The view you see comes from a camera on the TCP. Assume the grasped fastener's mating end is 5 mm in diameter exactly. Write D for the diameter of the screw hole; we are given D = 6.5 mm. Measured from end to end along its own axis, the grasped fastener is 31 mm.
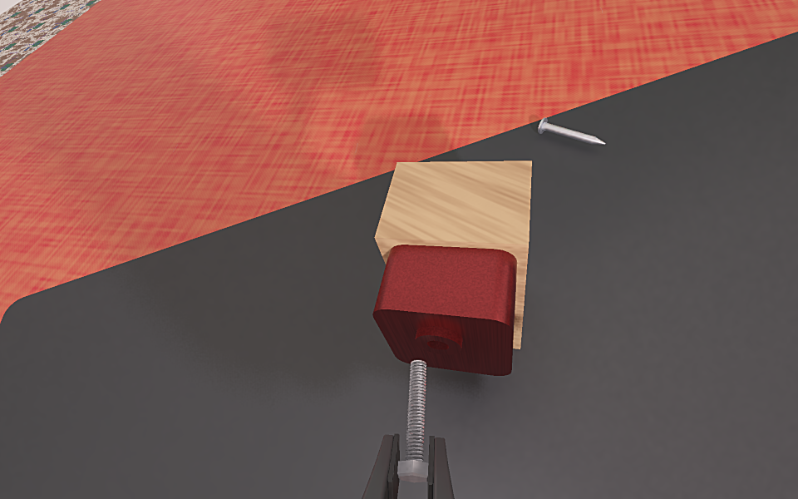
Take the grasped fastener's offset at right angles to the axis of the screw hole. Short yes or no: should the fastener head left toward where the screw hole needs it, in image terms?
No
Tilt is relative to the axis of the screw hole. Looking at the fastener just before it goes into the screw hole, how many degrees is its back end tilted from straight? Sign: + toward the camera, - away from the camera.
+7°
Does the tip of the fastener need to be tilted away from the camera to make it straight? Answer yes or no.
no
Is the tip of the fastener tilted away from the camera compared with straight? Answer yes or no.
yes
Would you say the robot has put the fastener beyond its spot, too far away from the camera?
Yes
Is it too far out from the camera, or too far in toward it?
Too far out from the camera, 6.2 mm.
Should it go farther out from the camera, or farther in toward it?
Farther in toward the camera, 6.2 mm.
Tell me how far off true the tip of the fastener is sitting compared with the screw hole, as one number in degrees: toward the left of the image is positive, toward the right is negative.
8°
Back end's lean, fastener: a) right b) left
a
